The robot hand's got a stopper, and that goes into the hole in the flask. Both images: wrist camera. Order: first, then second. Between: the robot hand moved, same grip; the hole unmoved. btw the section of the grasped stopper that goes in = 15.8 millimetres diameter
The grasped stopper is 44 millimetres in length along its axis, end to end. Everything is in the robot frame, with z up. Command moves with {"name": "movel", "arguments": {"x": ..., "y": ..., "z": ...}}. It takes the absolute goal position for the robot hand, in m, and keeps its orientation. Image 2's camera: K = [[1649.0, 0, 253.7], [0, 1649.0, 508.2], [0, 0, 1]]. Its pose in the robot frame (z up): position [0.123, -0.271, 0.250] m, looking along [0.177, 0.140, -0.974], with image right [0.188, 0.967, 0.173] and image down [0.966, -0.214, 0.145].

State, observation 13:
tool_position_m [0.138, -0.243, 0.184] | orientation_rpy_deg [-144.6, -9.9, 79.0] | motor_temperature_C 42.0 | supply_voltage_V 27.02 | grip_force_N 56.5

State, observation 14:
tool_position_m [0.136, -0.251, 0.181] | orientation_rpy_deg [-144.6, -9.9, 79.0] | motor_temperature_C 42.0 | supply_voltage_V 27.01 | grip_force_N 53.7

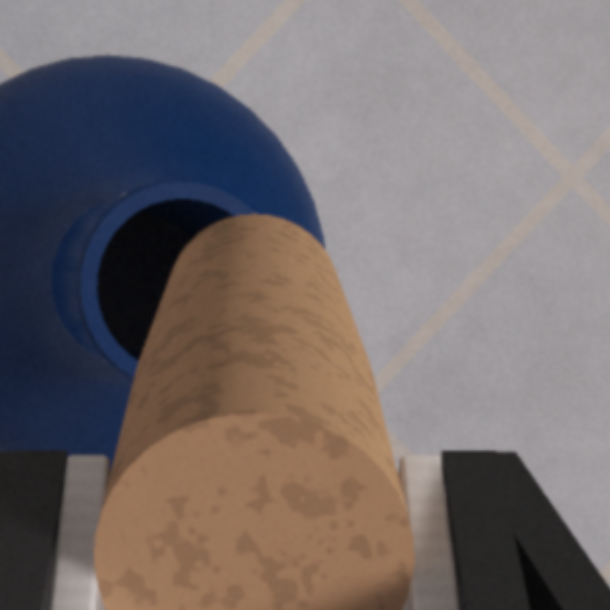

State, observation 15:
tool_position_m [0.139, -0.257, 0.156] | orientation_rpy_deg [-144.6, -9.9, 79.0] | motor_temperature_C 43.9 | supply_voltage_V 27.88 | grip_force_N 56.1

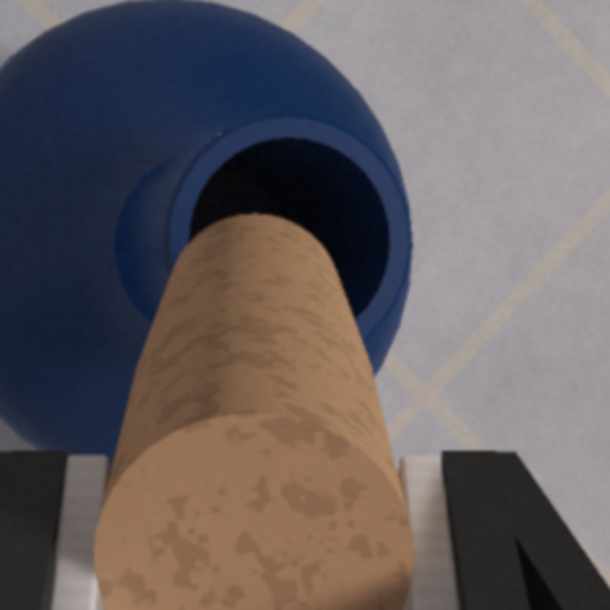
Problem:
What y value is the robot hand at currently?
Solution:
-0.257

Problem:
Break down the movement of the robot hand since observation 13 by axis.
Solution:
[0.001, -0.014, -0.028]

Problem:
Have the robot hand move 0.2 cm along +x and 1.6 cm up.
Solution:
{"name": "movel", "arguments": {"x": 0.141, "y": -0.257, "z": 0.172}}
